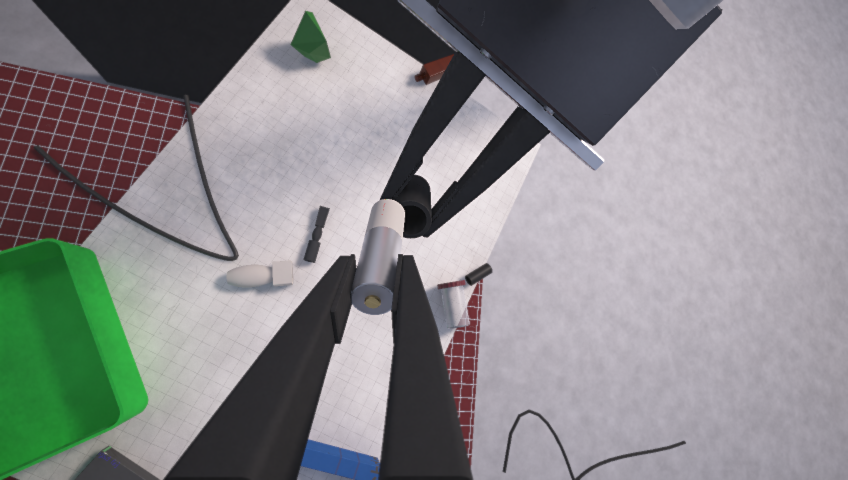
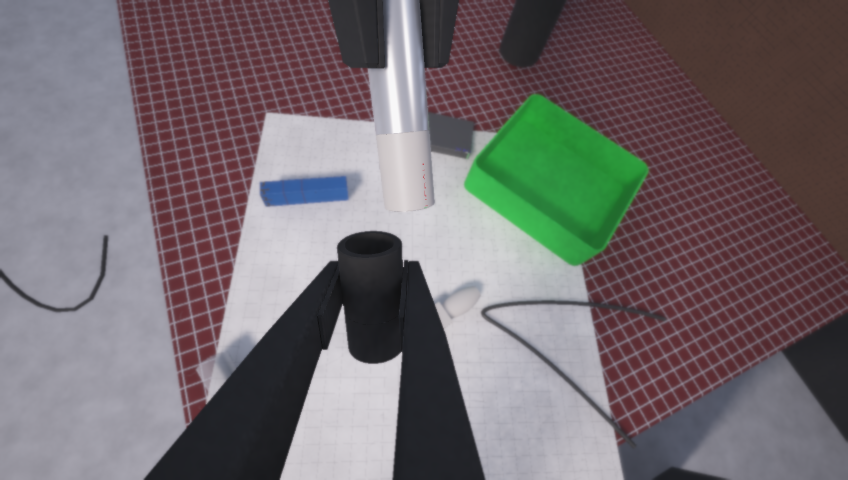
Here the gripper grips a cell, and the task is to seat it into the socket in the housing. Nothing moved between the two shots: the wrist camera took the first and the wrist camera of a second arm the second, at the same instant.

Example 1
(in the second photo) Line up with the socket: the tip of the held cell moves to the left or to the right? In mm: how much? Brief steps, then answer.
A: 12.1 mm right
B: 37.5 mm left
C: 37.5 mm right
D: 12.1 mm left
Leading end at (409, 206), socket at (369, 243)
Gap along the axis ≈ 12.3 mm
Pushed straight in, it lands at (410, 245)
Its miss has a component of 40.7 px to the right
Scale that way ≈ 3.36 px/mm
Offset = 40.7 / 3.36 = 12.1 mm
Answer: D
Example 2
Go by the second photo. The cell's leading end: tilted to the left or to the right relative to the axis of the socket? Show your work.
Leading end at (409, 206)
30 mm back along its center line: (398, 91)
If it were straight, that would be at (408, 91)
The difference has a component of 8.6 px to the left
At about 3.98 px/mm, that's 8.6 / 3.98 = 2.2 mm
Its back end leans asin(2.2 / 30) = 4° that way, so its leading end points to the right
Answer: Right
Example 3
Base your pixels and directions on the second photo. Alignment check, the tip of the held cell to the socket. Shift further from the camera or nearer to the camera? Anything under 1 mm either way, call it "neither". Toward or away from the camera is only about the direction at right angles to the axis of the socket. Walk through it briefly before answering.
The second photo: leading end at (409, 206), socket at (369, 243)
The first photo: leading end at (388, 213), socket at (410, 220)
Let g be the gap along the axis, d the offset away from the second photo's camera, and s the offset to the right in the second photo
s ≈ 12.1 mm
In the second photo it looks 9.6 mm out along the axis: 0.9 g + 0.43 d - 0.03 s = 9.6
In the first photo it looks -2.0 mm out along the axis: 0.41 g + 0.82 d - 0.39 s = -2.0
Solving: g = 12.5 mm, d = -2.9 mm
Answer: Further
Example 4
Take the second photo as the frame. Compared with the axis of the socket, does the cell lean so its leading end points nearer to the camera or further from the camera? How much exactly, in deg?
Nearer, 8°
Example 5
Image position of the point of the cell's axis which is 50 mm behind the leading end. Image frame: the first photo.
(372, 300)
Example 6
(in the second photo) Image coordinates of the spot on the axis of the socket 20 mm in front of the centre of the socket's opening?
(365, 178)
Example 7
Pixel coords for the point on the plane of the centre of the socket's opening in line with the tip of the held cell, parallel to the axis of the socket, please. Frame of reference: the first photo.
(390, 202)
